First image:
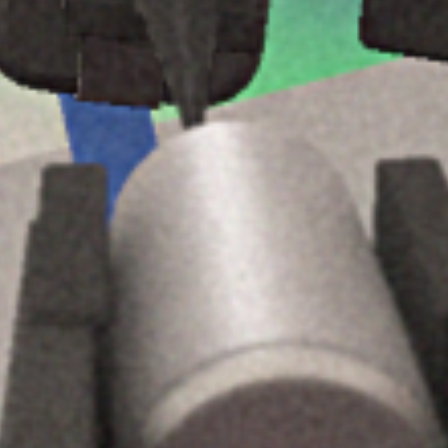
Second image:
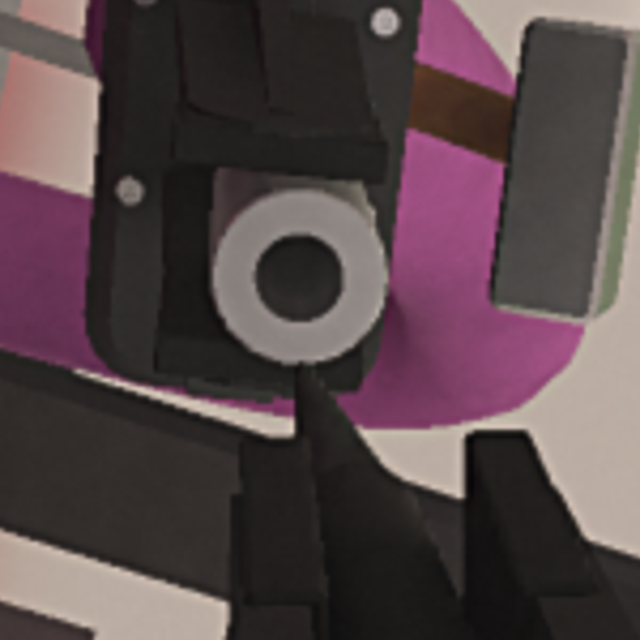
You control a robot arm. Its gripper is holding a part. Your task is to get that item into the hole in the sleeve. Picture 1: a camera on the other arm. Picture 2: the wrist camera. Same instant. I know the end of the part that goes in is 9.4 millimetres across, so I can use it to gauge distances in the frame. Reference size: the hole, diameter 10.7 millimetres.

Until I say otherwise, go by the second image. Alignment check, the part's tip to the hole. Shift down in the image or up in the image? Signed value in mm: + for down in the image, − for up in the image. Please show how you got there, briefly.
Tip at [302, 370], hole at [299, 278]
Gap along the axis ≈ 33.3 mm
Pushed straight in, it lands at [292, 292]
Its miss has a component of 13.8 px down in the image
Scale that way ≈ 8.31 px/mm
Offset = 13.8 / 8.31 = 1.7 mm
Answer: -1.7
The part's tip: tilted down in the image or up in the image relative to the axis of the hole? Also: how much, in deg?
0°
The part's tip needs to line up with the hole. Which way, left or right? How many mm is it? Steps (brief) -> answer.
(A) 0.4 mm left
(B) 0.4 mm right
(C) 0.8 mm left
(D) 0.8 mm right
Tip at [302, 370], hole at [299, 278]
Gap along the axis ≈ 33.3 mm
Pushed straight in, it lands at [292, 292]
Its miss has a component of 7.0 px left
Scale that way ≈ 8.43 px/mm
Offset = 7.0 / 8.43 = 0.8 mm
Answer: D
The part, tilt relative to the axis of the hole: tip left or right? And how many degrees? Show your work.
Tip at [302, 370]
50 mm back along its center line: [361, 540]
If it were straight, that would be at [324, 541]
The difference has a component of 37.3 px right
At about 12.3 px/mm, that's 37.3 / 12.3 = 3.0 mm
Its rear end leans asin(3.0 / 50) = 3° that way, so its tip points left
Answer: left, 3°
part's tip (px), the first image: [194, 132]
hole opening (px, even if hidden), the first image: [234, 240]
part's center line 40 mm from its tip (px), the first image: [180, 14]
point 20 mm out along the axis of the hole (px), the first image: [220, 167]
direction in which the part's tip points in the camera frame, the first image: [0.06, 0.43, -0.90]
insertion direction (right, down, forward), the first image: [0.07, 0.37, -0.93]
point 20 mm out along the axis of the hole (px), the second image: [305, 321]
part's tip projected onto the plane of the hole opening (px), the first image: [213, 247]
